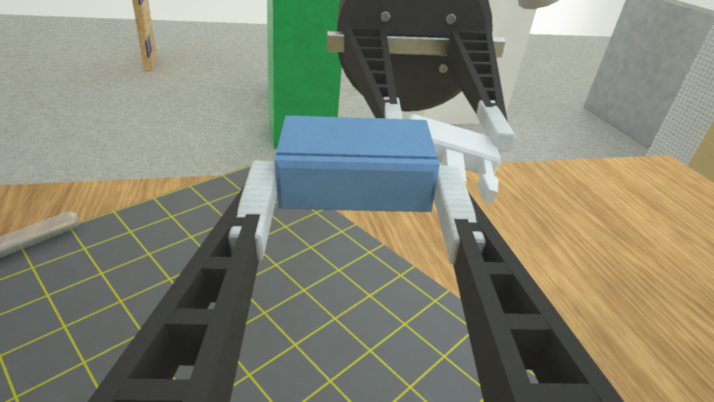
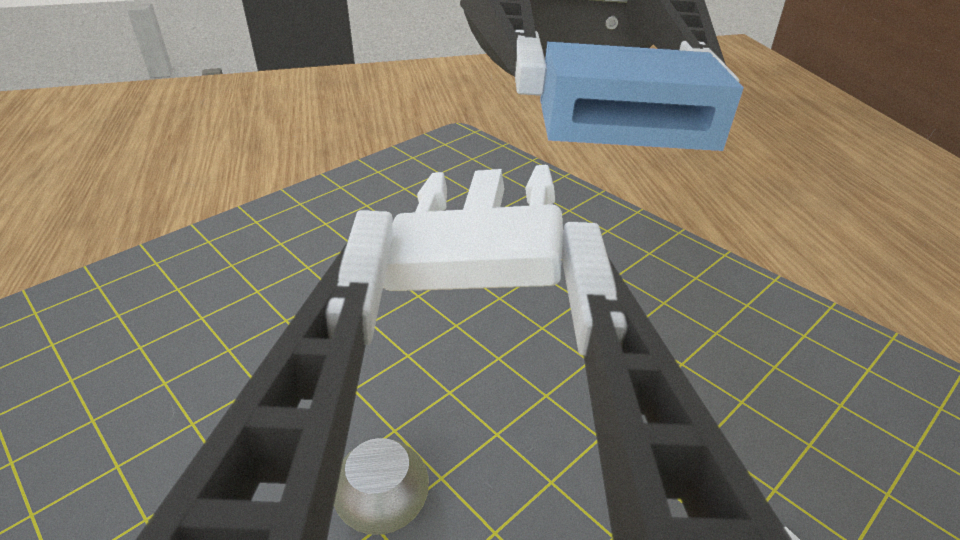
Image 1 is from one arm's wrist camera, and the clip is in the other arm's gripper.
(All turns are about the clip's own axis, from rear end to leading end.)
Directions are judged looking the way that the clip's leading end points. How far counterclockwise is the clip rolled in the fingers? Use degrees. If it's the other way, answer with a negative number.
12
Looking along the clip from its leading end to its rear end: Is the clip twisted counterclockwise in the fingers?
No
